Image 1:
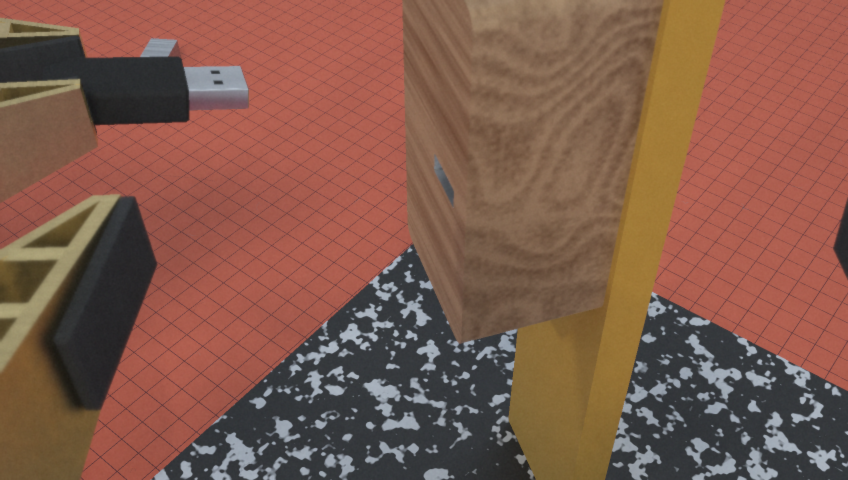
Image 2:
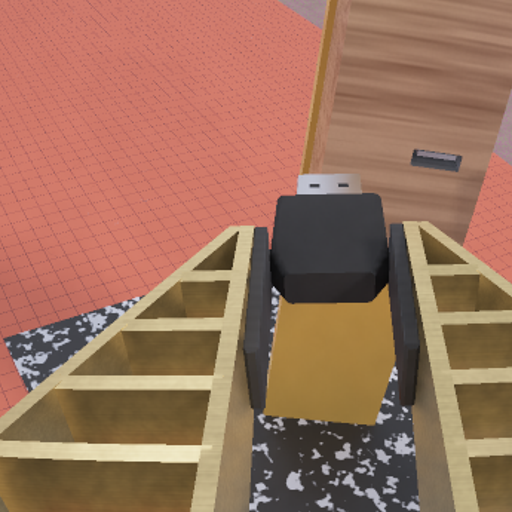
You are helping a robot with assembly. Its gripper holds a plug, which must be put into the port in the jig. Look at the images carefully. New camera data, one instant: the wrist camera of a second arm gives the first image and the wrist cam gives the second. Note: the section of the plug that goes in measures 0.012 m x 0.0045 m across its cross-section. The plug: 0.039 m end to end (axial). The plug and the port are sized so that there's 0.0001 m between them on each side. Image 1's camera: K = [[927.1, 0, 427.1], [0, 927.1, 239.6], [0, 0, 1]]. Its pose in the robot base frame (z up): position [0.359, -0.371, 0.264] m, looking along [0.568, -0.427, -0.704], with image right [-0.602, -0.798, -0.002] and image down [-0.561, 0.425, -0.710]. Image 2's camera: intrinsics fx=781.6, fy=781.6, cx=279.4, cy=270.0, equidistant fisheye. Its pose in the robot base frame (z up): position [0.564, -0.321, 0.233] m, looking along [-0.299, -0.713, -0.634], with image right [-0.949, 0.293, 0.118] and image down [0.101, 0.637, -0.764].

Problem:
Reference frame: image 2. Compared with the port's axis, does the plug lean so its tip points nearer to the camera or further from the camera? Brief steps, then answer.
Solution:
If it were straight, the plug would be seen about 33° from end-on
It's seen about 24° from end-on
Its rear end leans 33 - 24 = 9° nearer to the camera, so its tip points further from the camera
=> Further
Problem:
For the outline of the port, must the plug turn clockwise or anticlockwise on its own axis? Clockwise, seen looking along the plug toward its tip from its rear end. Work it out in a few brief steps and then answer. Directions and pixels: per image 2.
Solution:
Across its tip, its midline runs from (298, 185) to (360, 183)
Matched to the port, that would run from (298, 180) to (359, 188)
So it's rolled about 10° anticlockwise
=> Clockwise
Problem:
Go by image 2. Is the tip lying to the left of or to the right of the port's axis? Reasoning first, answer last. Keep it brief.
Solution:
Tip at (329, 184), port at (436, 160)
Gap along the axis ≈ 33.8 mm
Pushed straight in, it lands at (326, 104)
Its miss has a component of 100.1 px to the left
Scale that way ≈ 4.25 px/mm
Offset = 100.1 / 4.25 = 23.6 mm
=> Left
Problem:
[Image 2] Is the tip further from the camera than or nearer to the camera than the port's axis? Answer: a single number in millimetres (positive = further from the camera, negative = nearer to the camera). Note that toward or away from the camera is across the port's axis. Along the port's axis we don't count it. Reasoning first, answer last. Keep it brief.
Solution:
Image 2: tip at (329, 184), port at (436, 160)
Image 1: tip at (245, 86), port at (443, 180)
Let g be the gap along the axis, d the offset away from image 2's camera, and s the offset to the right in image 2
s ≈ -23.5 mm
In image 2 it looks -0.6 mm out along the axis: 0.54 g + 0.84 d + 0.1 s = -0.6
In image 1 it looks 36.1 mm out along the axis: 0.97 g + 0.1 d - 0.23 s = 36.1
Solving: g = 33.7 mm, d = -19.6 mm
=> -19.6
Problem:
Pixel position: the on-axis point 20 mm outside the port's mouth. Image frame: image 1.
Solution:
(347, 200)
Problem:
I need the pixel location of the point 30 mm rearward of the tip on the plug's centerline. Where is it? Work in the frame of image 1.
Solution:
(91, 90)
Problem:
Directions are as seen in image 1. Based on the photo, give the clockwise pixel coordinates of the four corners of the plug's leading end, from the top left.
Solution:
(241, 65), (249, 88), (249, 109), (241, 85)
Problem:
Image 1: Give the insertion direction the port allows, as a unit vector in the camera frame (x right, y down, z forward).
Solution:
[0.95, -0.22, 0.22]
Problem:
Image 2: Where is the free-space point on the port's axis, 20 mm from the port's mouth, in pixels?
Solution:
(448, 208)
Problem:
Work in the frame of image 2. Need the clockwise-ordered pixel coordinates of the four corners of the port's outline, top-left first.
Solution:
(413, 148), (462, 155), (458, 172), (409, 165)
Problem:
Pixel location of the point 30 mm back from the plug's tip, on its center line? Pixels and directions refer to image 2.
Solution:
(329, 259)
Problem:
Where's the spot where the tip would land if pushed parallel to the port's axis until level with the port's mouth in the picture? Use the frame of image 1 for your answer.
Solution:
(401, 58)
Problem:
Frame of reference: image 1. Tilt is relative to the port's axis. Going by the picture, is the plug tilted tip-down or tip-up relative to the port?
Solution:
tip-down
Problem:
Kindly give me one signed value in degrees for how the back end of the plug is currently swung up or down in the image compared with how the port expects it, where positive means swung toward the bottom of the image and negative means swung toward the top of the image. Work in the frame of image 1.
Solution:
-9°
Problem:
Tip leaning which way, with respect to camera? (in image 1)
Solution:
Away from the camera.
